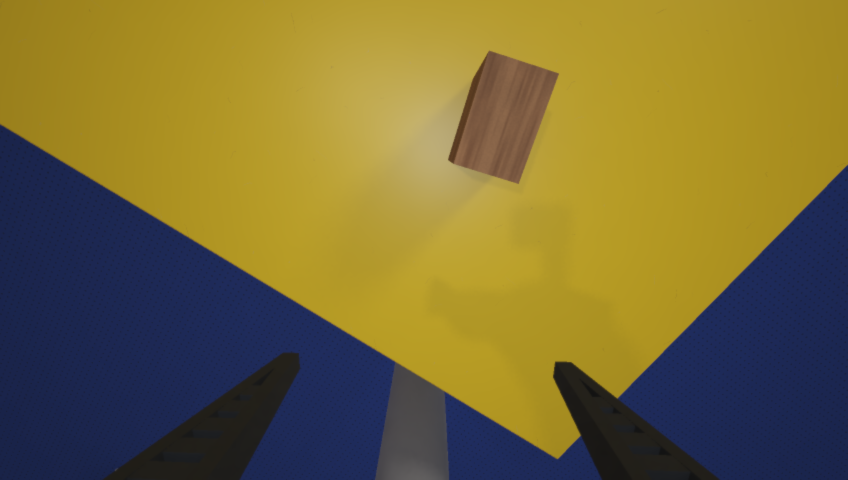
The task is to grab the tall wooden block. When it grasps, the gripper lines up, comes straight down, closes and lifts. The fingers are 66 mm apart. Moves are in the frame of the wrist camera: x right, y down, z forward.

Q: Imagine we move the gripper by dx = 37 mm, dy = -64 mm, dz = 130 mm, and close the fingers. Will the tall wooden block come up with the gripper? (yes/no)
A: no

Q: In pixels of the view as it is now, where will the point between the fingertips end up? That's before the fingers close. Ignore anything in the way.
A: (483, 190)
